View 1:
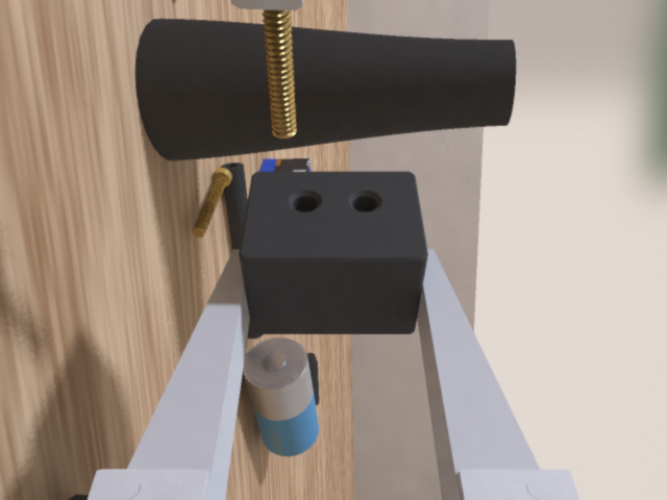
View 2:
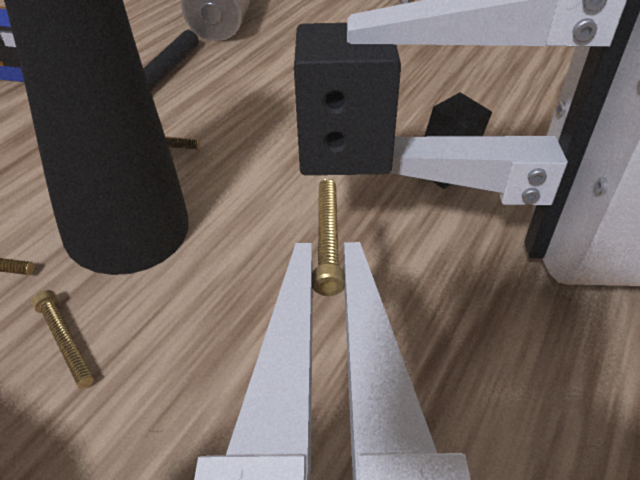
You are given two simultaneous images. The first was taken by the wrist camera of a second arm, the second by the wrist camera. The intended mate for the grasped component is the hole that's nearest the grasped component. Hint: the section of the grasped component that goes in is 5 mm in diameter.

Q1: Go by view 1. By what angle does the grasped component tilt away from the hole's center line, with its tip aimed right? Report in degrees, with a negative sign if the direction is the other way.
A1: 0

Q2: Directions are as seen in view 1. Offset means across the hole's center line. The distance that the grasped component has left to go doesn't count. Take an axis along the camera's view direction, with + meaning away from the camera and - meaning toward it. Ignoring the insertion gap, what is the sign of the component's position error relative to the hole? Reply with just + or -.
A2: +

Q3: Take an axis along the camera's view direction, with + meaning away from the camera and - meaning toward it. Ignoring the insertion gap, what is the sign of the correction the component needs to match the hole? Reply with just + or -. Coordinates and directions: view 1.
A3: -

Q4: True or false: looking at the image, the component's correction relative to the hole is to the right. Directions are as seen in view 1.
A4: True

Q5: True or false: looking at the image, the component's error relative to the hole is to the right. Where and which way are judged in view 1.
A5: False
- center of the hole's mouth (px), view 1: (305, 200)
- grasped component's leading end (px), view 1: (284, 132)
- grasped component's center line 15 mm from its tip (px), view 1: (279, 62)
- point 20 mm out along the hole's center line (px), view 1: (301, 121)
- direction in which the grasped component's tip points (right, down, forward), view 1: [-0.01, 0.70, 0.71]
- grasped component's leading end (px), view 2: (327, 185)
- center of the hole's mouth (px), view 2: (335, 141)
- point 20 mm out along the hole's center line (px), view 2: (337, 183)
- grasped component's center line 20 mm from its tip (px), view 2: (327, 234)
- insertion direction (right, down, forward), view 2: [0.00, -0.70, 0.72]
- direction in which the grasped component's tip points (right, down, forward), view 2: [0.00, -0.69, 0.72]
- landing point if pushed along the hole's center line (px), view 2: (326, 152)
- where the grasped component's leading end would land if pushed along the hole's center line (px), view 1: (288, 193)
